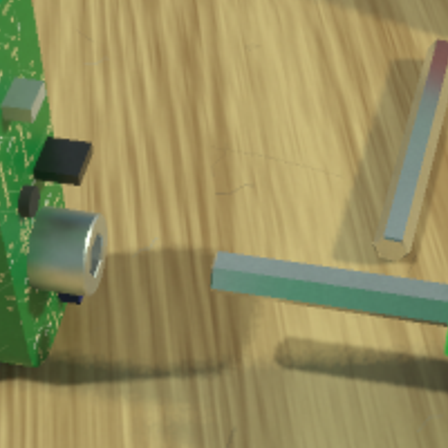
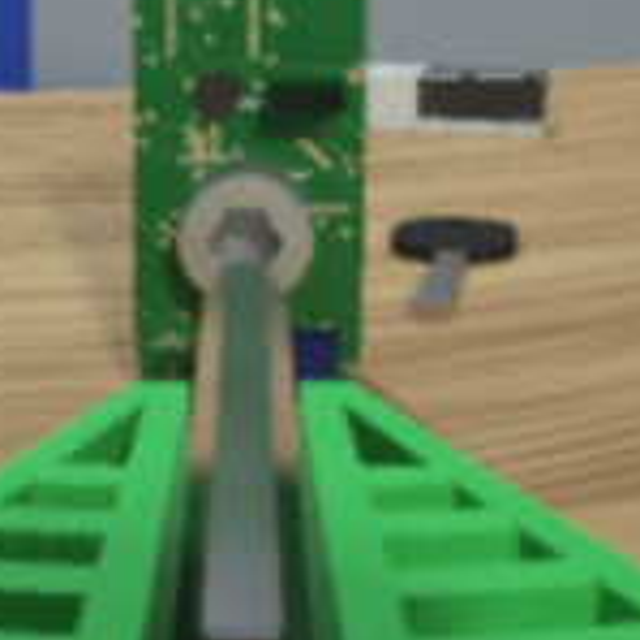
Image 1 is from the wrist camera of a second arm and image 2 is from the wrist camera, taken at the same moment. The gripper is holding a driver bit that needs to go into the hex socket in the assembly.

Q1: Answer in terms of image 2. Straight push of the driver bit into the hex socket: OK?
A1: Yes. It's lined up and straight, so push it straight in.
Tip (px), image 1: (213, 271)
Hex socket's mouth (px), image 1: (96, 255)
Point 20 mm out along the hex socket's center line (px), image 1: (199, 270)
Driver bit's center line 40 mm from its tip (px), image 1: (427, 302)
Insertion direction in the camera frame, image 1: [-0.98, -0.14, 0.11]
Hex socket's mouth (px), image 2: (245, 241)
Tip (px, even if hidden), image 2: (245, 296)
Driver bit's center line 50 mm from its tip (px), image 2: (243, 509)
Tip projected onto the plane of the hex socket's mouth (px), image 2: (245, 240)
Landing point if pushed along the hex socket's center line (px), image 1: (96, 254)
